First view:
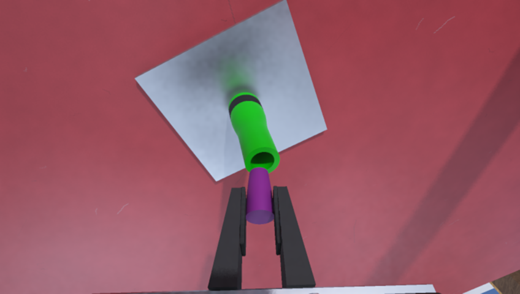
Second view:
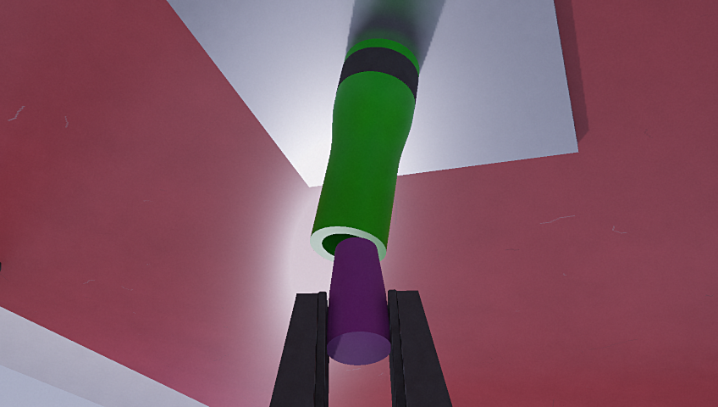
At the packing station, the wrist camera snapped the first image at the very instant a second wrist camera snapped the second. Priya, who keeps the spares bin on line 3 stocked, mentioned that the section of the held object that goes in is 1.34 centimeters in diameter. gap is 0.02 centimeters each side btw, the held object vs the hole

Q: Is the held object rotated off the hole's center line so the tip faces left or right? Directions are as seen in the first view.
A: right

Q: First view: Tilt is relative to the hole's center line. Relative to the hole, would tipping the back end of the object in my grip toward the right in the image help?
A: Yes

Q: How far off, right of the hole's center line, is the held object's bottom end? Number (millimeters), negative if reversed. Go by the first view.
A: -3.9

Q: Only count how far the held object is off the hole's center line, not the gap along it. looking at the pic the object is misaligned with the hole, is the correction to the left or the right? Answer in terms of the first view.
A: to the right

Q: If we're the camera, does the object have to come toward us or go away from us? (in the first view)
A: toward us

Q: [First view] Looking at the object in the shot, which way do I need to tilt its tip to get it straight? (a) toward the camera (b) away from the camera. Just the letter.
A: b

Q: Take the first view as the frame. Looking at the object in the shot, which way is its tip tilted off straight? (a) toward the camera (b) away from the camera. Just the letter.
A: a
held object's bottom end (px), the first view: x=258, y=173
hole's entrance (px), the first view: x=262, y=161
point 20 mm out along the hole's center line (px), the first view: x=270, y=186
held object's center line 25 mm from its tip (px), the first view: x=259, y=213
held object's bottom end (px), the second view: x=356, y=251
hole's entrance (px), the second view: x=347, y=247
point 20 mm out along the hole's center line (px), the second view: x=334, y=318
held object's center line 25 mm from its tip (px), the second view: x=358, y=339
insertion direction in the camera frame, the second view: [0.15, -0.82, 0.55]
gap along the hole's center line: 3.5 mm
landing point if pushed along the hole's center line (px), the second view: x=358, y=239
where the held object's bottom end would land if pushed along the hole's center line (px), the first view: x=257, y=169

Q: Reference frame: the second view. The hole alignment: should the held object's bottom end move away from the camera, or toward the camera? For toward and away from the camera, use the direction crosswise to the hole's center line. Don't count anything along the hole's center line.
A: away

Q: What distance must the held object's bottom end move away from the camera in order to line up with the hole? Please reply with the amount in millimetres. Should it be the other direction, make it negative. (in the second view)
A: +5.3
